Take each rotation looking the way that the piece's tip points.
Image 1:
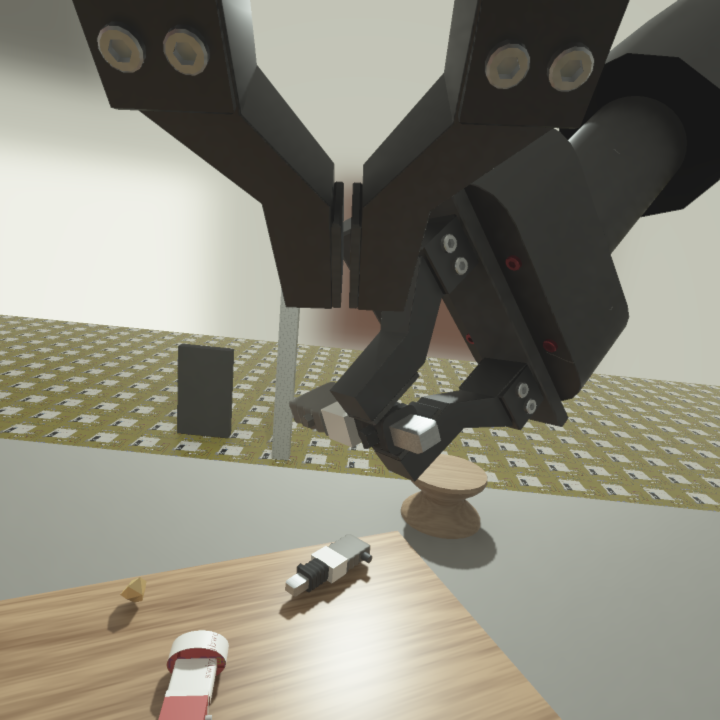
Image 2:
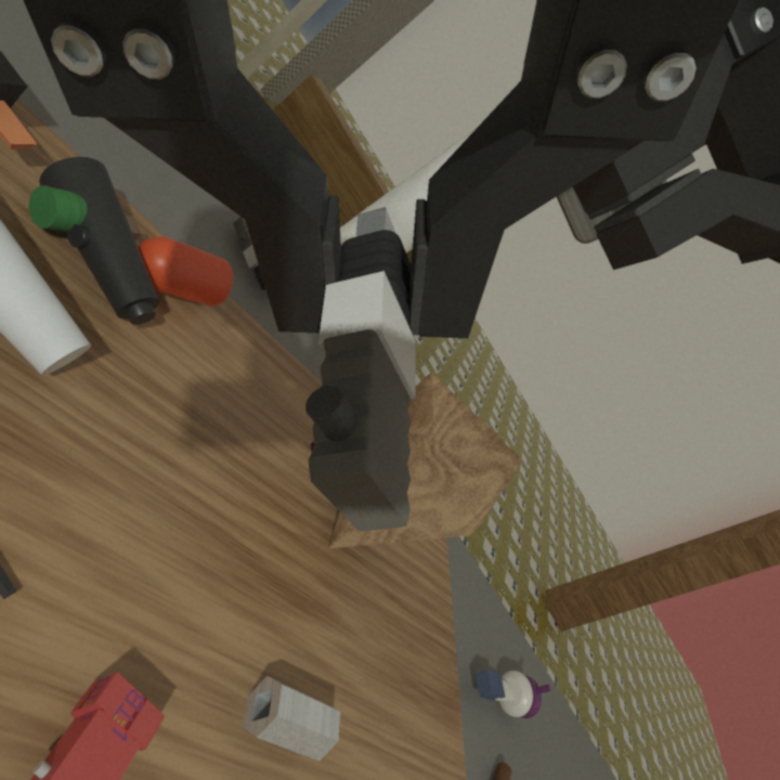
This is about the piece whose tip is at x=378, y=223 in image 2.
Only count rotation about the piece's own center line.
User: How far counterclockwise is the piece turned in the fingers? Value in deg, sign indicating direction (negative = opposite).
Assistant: 20
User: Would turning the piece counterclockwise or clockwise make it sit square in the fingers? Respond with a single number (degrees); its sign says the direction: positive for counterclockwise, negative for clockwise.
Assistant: -20
